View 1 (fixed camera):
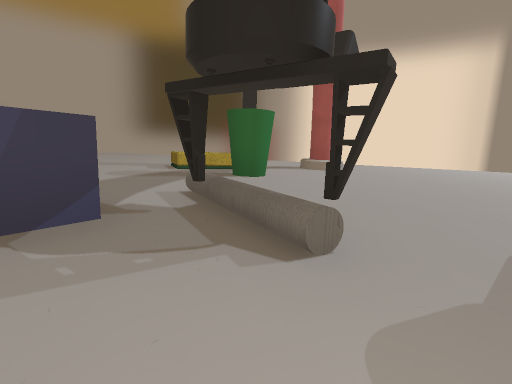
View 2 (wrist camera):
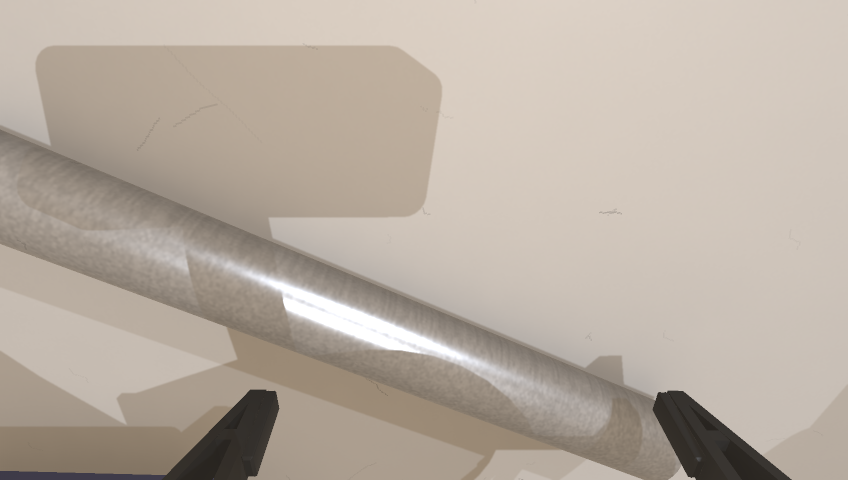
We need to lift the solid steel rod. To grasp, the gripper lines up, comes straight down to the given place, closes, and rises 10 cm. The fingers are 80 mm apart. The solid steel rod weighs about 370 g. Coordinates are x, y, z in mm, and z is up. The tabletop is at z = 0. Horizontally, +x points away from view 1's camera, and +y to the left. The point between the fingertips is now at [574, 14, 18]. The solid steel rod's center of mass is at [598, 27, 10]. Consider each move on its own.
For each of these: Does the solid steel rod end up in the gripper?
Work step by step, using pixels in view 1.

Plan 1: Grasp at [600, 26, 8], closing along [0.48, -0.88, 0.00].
Open fingertips: [172, 202] and [286, 195]
Their height above the table: 8 mm
Way in: clear.
The fingers overlap it by 12 mm from their tips.
Width at the pads: 18 mm
Once gripped, the pads press on it head-on.
Weight: about 370 g
Center of mass: [235, 196], 2 mm horizontally from the middle of where it's gripped
The pads can hold that.
Answer: Yes

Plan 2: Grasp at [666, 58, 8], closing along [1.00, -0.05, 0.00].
Open fingertips: [192, 190] and [213, 178]
Their height above the table: 8 mm
Way in: clear.
The fingers overlap it by 12 mm from their tips.
They meet a corner or a slope.
That's too steep for friction to hold.
Answer: No

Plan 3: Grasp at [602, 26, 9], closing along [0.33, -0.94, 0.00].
Open fingertips: [171, 197] and [291, 195]
Their height above the table: 9 mm
Way in: clear.
The fingers overlap it by 10 mm from their tips.
Width at the pads: 19 mm
Once gripped, the pads press on it about 10° from head-on.
Weight: about 370 g
Center of mass: [235, 196], 4 mm horizontally from the middle of where it's gripped
The pads can hold that.
Answer: Yes

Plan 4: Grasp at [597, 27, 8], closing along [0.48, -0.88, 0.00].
Open fingertips: [169, 203] and [286, 195]
Their height above the table: 8 mm
Way in: clear.
The fingers overlap it by 11 mm from their tips.
Width at the pads: 18 mm
Once gripped, the pads press on it head-on.
Weight: about 370 g
Center of mass: [235, 196], 1 mm horizontally from the middle of where it's gripped
The pads can hold that.
Answer: Yes

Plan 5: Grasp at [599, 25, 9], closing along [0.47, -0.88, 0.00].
Open fingertips: [173, 200] and [289, 194]
Their height above the table: 9 mm
Way in: clear.
The fingers overlap it by 10 mm from their tips.
Width at the pads: 18 mm
Once gripped, the pads press on it head-on.
Weight: about 370 g
Center of mass: [235, 196], 1 mm horizontally from the middle of where it's gripped
The pads can hold that.
Answer: Yes
